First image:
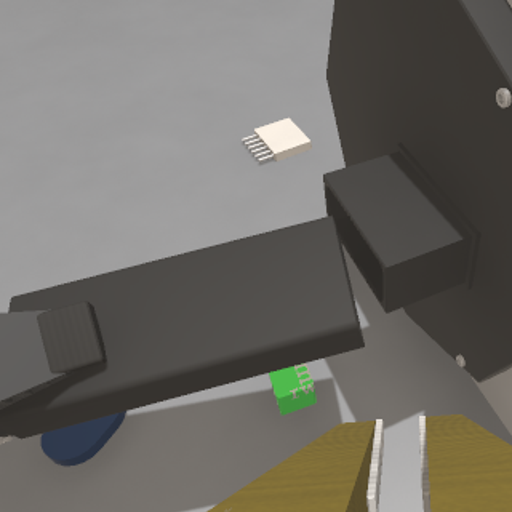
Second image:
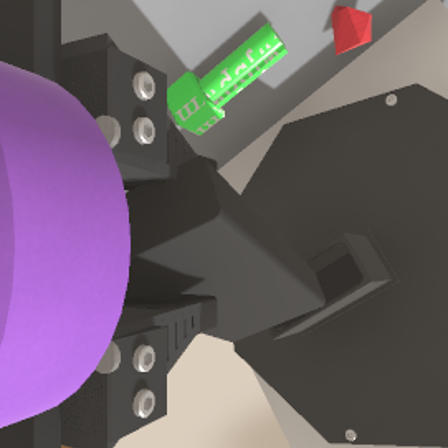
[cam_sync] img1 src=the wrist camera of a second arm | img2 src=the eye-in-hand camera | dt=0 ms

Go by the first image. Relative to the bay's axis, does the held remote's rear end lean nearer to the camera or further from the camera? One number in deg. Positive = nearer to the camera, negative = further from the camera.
-16.2
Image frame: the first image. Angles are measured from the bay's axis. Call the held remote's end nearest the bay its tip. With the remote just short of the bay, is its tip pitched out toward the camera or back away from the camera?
Out toward the camera
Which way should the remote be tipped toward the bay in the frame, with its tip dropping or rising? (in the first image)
rising
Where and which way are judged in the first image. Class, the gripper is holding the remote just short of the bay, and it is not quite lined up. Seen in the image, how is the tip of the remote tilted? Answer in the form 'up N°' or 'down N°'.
down 5.2°
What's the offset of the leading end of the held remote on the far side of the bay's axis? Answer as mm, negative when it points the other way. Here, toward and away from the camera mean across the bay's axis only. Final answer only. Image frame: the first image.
-9.1
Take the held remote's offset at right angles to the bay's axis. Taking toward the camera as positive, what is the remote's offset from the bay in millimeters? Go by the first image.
9.1 mm
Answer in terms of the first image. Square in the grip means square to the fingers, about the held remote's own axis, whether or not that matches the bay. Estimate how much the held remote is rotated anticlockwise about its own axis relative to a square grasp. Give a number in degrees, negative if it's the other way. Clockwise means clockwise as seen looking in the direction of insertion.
24.6
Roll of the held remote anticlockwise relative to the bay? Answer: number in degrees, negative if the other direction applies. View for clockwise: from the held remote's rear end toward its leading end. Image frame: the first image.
-5.9
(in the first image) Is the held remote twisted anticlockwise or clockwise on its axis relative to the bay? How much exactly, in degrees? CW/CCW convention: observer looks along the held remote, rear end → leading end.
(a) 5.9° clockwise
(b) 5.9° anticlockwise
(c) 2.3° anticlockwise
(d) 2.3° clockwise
a
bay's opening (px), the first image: (353, 241)
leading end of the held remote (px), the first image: (348, 278)
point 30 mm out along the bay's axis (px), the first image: (266, 271)
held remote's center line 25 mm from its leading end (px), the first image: (270, 299)
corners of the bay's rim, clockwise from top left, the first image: (325, 183), (382, 268), (382, 304), (329, 220)
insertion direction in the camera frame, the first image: [0.89, -0.33, 0.33]
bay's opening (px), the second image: (306, 288)
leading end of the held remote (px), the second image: (270, 306)
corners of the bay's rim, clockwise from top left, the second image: (255, 296), (341, 241), (364, 279), (274, 332)
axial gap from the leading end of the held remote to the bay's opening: 7.9 mm
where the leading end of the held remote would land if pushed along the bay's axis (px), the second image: (279, 304)
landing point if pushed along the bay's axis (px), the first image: (371, 270)
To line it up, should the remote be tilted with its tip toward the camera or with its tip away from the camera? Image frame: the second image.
Tilt it 10.8° with its tip toward the camera.
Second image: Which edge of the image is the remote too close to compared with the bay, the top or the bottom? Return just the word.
bottom
